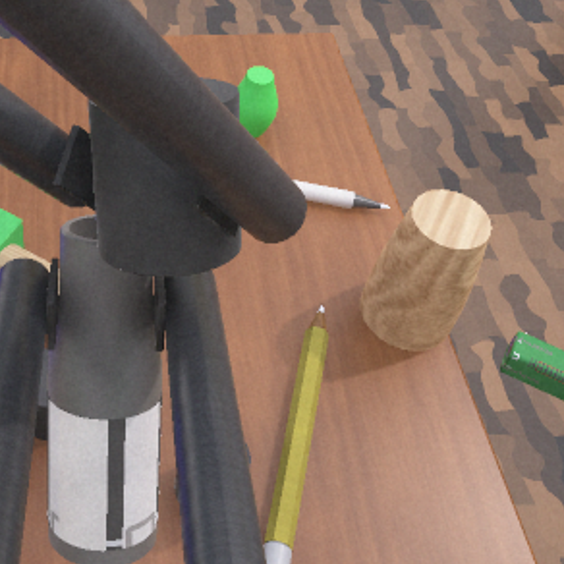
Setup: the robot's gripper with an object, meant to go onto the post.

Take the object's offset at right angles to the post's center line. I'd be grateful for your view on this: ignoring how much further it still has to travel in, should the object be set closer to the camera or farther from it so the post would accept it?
farther
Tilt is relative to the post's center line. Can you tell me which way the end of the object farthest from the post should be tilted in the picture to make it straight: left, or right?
Right
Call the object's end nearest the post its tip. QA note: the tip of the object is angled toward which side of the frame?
Right
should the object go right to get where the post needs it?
no
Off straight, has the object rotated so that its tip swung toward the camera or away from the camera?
Away from the camera
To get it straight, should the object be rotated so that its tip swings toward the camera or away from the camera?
Toward the camera
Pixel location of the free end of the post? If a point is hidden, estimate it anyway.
(107, 227)
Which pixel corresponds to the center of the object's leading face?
(169, 247)
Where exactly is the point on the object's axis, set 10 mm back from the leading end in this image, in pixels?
(167, 191)
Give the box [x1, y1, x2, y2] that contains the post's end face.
[60, 213, 154, 242]
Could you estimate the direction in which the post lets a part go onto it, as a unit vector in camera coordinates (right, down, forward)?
[-0.02, 0.97, 0.25]
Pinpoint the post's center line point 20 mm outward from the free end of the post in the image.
(108, 121)
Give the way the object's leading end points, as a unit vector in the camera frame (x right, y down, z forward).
[0.06, 0.95, 0.32]
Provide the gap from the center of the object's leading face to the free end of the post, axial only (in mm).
1.3
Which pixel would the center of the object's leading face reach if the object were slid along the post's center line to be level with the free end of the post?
(169, 254)
